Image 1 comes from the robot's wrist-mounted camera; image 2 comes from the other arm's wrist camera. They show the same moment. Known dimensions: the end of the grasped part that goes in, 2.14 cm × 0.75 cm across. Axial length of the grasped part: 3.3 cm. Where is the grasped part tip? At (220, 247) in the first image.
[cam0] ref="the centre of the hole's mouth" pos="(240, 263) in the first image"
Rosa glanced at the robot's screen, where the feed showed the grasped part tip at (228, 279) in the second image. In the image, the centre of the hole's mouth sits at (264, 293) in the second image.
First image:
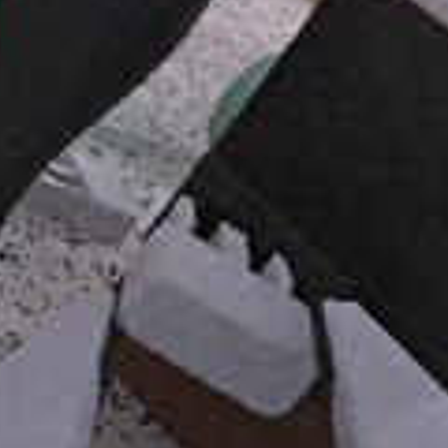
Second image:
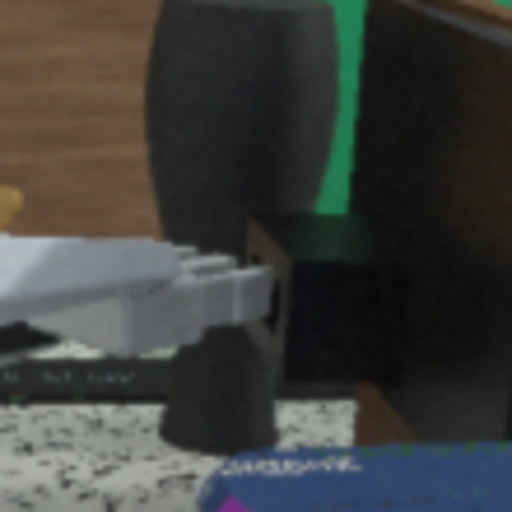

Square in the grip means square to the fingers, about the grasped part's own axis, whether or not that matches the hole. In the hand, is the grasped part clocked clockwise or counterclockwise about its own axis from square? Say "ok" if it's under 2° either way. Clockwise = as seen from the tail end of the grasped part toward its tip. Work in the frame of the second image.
clockwise

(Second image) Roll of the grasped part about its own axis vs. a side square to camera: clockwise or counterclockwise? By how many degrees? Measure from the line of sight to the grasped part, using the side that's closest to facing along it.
clockwise, 19°

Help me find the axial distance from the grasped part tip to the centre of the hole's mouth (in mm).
6 mm

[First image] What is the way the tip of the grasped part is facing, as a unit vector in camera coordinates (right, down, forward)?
[0.08, -0.17, 0.98]

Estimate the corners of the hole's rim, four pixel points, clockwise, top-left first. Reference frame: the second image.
(252, 250), (280, 285), (276, 340), (248, 301)

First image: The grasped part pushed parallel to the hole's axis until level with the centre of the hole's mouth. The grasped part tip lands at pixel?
(237, 246)

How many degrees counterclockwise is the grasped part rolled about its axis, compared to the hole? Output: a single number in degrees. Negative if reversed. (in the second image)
1

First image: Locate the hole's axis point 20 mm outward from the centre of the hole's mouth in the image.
(177, 268)

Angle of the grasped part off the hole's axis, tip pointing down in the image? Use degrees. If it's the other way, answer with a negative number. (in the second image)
-9

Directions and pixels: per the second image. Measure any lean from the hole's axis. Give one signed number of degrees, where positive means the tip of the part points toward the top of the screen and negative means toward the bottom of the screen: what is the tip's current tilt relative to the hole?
9

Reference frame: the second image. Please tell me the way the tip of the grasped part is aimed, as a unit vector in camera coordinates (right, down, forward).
[0.71, -0.14, 0.69]

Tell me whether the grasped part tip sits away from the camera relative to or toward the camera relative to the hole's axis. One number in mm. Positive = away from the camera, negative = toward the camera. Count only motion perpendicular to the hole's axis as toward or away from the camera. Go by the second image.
2

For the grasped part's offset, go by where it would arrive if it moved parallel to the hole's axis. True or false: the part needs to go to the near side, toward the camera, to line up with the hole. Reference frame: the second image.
True

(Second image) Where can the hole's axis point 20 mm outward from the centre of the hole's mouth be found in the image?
(140, 291)

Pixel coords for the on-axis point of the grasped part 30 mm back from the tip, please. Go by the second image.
(83, 306)

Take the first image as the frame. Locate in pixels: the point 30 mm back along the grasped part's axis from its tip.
(218, 339)

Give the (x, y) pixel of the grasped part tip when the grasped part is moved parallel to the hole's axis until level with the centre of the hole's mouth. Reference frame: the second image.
(262, 280)

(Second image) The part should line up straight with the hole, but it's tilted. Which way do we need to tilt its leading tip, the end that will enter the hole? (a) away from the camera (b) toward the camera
b

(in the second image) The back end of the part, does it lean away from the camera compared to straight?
No

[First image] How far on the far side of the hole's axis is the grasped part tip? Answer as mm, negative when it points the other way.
0
